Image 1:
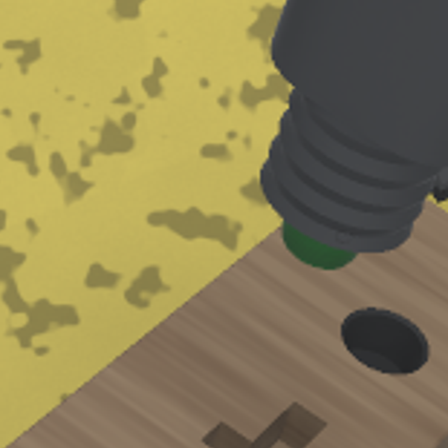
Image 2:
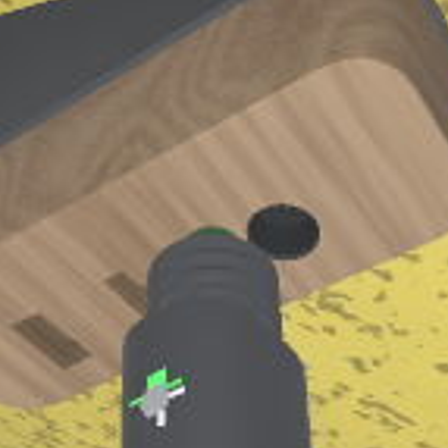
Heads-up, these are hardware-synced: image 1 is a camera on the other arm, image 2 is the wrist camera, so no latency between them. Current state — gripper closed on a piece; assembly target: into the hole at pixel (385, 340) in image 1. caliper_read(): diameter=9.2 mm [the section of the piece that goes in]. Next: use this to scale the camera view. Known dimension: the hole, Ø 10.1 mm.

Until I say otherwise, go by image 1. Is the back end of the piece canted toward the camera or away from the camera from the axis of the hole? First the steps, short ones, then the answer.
Tip at (316, 245)
30 mm back along its center line: (420, 10)
If it were straight, that would be at (403, 13)
The difference has a component of 10.4 px away from the camera
At about 5.35 px/mm, that's 10.4 / 5.35 = 1.9 mm
Its back end leans asin(1.9 / 30) = 4° that way, so its tip points toward the camera
Answer: Away
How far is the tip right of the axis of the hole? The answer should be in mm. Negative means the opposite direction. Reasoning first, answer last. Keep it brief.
Tip at (316, 245), hole at (385, 340)
Gap along the axis ≈ 10.2 mm
Pushed straight in, it lands at (292, 310)
Its miss has a component of 97.4 px left
Scale that way ≈ 8.42 px/mm
Offset = 97.4 / 8.42 = 11.6 mm
Answer: -11.6
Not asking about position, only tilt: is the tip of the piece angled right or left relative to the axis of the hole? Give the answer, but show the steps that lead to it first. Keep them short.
Tip at (316, 245)
30 mm back along its center line: (420, 10)
If it were straight, that would be at (403, 13)
The difference has a component of 14.2 px right
At about 10.22 px/mm, that's 14.2 / 10.22 = 1.4 mm
Its back end leans asin(1.4 / 30) = 3° that way, so its tip points left
Answer: Left
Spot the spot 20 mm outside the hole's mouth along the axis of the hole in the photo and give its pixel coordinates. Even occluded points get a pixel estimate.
(443, 211)
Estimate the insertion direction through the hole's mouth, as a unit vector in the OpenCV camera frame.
[-0.25, 0.58, 0.78]
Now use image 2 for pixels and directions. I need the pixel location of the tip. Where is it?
(212, 249)
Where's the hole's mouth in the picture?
(283, 233)
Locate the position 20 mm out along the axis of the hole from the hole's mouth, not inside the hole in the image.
(280, 337)
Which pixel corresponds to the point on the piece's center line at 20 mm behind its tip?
(216, 359)
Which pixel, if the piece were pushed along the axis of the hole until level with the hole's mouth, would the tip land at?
(216, 196)
